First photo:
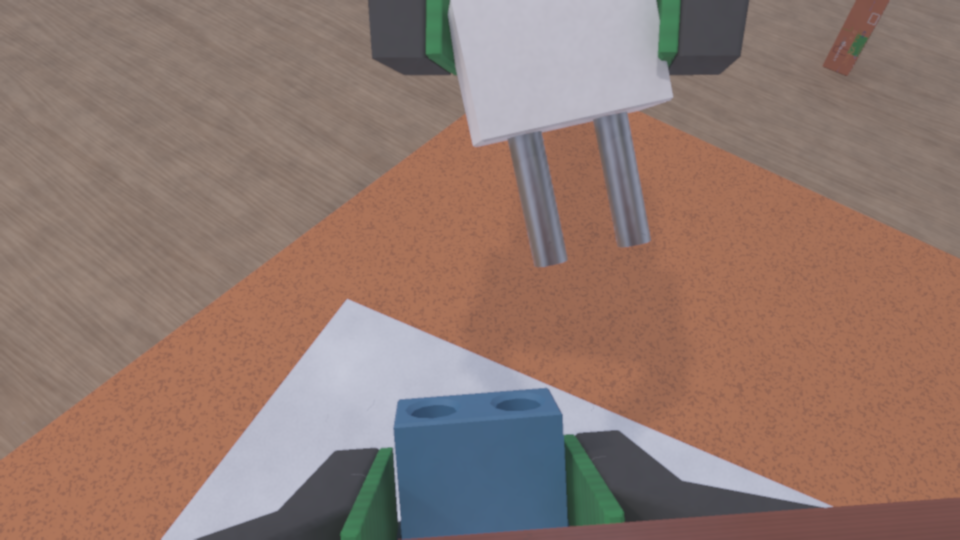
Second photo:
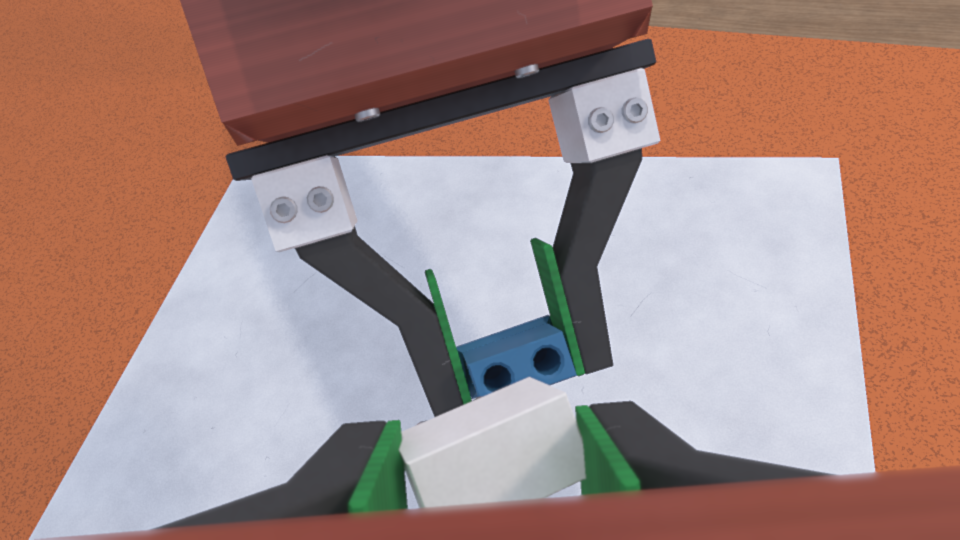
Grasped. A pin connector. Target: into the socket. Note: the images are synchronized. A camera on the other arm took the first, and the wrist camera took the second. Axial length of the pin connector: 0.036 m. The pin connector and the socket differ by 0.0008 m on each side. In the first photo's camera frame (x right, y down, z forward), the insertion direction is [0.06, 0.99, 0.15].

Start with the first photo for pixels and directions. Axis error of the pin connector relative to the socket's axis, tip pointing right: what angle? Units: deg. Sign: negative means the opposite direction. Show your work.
Tip at (592,253)
30 mm back along its center line: (549,34)
If it were straight, that would be at (585,29)
The difference has a component of 36.6 px left
At about 7.59 px/mm, that's 36.6 / 7.59 = 4.8 mm
Its rear end leans asin(4.8 / 30) = 9° that way, so its tip points right
So: +9
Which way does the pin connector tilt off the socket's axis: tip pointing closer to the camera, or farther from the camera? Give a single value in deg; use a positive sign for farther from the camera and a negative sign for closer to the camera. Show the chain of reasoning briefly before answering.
If it were straight, the pin connector would be seen about 83° from end-on
It's seen about 81° from end-on
Its rear end leans 83 - 81 = 2° closer to the camera, so its tip points farther from the camera
So: +2
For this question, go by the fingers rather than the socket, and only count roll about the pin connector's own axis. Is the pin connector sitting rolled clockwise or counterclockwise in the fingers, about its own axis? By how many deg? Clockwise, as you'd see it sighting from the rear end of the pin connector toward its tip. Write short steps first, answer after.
Across its tip, its midline runs from (535,266) to (649,239)
Square in the fingers, that would run from (535,264) to (652,241)
So it's rolled about 16° counterclockwise
So: counterclockwise, 16°
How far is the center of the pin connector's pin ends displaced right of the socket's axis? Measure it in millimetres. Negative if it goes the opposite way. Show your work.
Tip at (592,253), socket at (475,404)
Gap along the axis ≈ 20.5 mm
Pushed straight in, it lands at (597,394)
Its miss has a component of 122.1 px right
Scale that way ≈ 7.03 px/mm
Offset = 122.1 / 7.03 = 17.4 mm
So: +17.4
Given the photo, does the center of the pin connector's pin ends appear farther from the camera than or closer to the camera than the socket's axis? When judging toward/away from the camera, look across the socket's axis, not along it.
farther
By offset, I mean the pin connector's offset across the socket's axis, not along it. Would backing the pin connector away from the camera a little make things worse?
Yes
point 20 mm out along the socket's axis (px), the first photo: (467,265)
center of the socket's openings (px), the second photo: (522,370)
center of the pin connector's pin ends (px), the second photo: (453,420)
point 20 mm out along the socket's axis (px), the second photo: (537,388)
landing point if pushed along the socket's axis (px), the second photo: (449,398)
